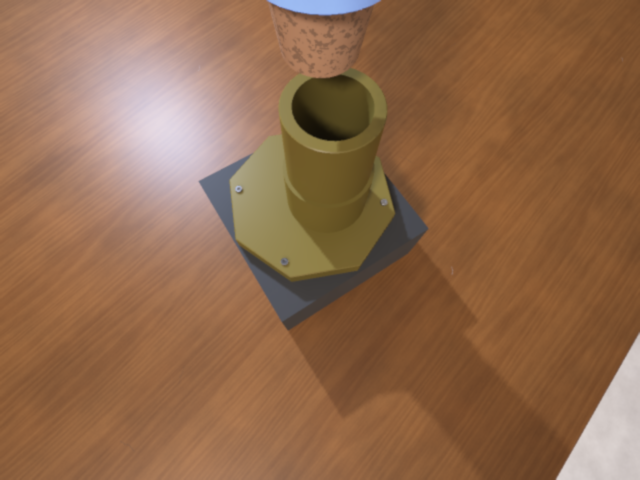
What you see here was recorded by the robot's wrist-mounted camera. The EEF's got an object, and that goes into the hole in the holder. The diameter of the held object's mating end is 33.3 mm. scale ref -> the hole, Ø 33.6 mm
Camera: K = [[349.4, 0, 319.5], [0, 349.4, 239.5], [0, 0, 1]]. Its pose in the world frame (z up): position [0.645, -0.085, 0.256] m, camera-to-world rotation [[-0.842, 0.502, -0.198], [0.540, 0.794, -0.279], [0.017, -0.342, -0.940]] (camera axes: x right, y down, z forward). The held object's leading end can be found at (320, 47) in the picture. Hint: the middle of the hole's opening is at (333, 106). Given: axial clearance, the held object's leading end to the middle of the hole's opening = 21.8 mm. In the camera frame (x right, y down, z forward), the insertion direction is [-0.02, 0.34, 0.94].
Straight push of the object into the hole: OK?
No. Move the object 5.8 mm to the right and 6.0 mm toward the viewer. Then push it straight in.

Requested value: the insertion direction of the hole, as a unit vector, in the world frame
[0.00, 0.00, -1.00]

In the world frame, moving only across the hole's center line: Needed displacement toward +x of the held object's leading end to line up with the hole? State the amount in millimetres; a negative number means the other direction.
-1.3

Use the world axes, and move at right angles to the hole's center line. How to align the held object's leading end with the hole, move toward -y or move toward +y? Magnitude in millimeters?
+y, 8.3 mm

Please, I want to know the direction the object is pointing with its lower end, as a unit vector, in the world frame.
[0.01, 0.01, -1.00]

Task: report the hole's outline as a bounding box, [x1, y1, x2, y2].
[291, 73, 374, 141]

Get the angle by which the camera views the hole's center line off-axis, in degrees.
41 degrees

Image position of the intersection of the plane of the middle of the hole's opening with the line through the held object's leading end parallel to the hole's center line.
(319, 93)

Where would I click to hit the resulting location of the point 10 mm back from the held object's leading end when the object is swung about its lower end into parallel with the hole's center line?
(320, 20)
